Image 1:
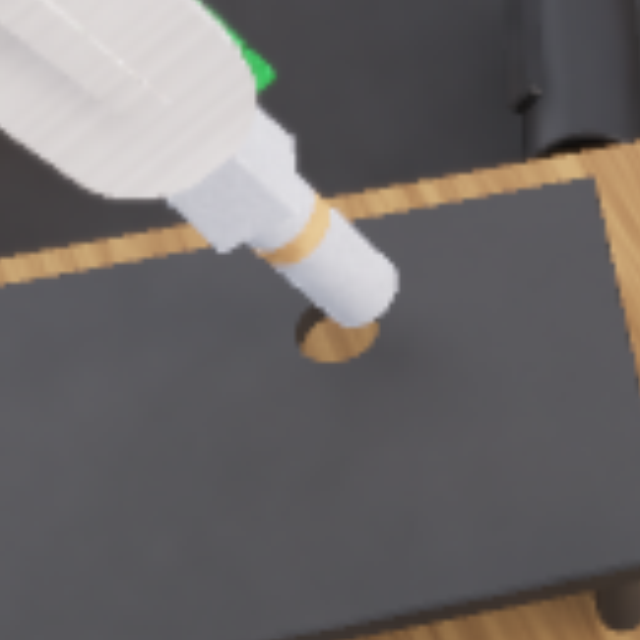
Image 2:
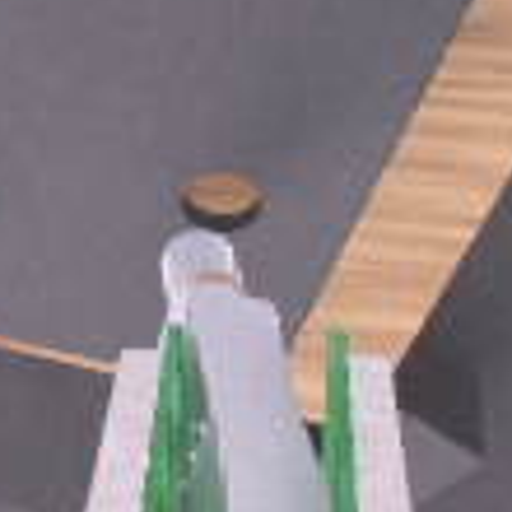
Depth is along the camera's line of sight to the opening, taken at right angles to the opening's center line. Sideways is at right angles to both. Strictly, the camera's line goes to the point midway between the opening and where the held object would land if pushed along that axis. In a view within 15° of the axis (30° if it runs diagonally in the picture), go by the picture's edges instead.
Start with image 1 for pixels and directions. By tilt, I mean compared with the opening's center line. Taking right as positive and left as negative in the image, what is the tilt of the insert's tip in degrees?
22°

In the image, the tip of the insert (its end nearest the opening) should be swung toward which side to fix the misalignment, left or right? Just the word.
left

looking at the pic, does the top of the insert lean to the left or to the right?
left

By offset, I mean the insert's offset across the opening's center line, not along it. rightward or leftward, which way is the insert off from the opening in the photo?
rightward

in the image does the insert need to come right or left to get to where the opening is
left

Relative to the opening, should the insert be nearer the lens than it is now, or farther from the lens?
Farther

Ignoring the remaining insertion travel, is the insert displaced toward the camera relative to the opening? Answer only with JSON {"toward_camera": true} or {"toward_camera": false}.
{"toward_camera": true}
